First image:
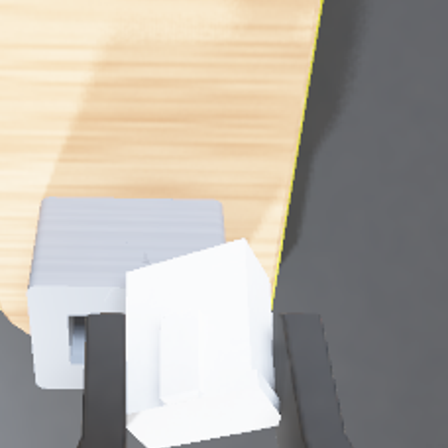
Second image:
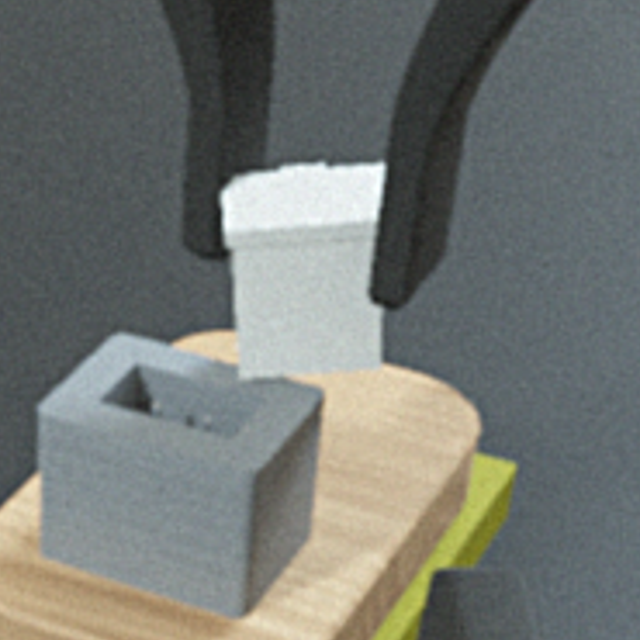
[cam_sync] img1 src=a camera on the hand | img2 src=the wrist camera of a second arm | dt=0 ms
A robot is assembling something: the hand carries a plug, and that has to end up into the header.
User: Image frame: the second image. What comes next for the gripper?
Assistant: Tilt the plug's rear end 5 degrees right and 11 degrees farther from the camera, pivoting on its leading end. Twist it 27 degrees clockwise, as seen from its rear end. Shift the plug 13.0 mm left and 9.1 mm closer to the camera. Then slide it straight in.
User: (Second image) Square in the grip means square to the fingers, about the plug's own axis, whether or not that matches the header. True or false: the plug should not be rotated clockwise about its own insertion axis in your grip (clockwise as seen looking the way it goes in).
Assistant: False
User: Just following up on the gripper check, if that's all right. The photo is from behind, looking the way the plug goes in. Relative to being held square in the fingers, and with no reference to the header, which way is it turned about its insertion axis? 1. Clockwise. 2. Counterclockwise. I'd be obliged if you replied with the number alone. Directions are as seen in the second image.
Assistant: 2
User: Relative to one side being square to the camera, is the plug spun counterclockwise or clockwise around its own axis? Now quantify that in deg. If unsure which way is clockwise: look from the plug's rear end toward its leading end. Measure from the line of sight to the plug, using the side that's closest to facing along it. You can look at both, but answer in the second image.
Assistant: 3 degrees counterclockwise
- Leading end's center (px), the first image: (198, 274)
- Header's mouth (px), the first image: (127, 341)
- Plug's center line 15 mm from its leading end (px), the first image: (200, 380)
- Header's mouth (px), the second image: (182, 399)
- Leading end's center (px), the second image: (307, 350)
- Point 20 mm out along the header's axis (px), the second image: (190, 227)
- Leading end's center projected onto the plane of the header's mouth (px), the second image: (305, 363)
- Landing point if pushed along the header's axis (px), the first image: (197, 265)
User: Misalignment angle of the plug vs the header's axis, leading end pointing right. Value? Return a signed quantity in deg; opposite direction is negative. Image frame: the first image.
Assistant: 1
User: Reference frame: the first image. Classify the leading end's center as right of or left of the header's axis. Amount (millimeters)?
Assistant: 8.9 mm right
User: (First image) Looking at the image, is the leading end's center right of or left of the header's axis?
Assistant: Right
